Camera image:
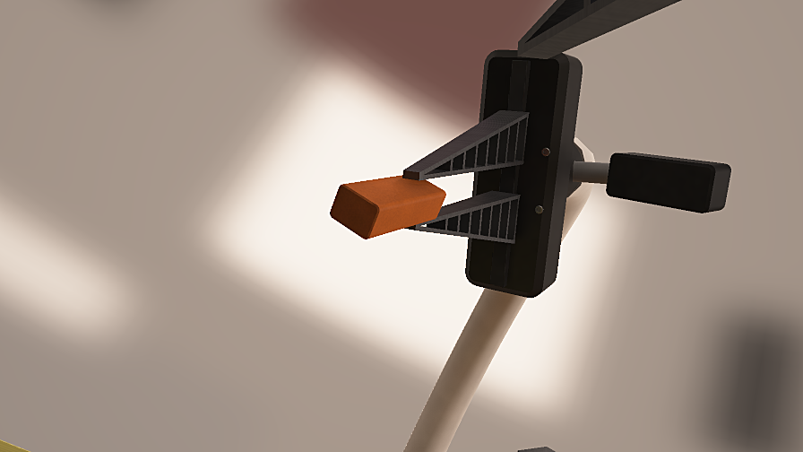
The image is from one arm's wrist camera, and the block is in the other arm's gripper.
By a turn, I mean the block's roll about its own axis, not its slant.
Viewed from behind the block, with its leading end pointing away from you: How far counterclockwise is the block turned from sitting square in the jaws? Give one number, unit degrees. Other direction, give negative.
20
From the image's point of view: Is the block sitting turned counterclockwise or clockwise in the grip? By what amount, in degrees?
clockwise, 20°
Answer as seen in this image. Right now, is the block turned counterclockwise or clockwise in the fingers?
clockwise
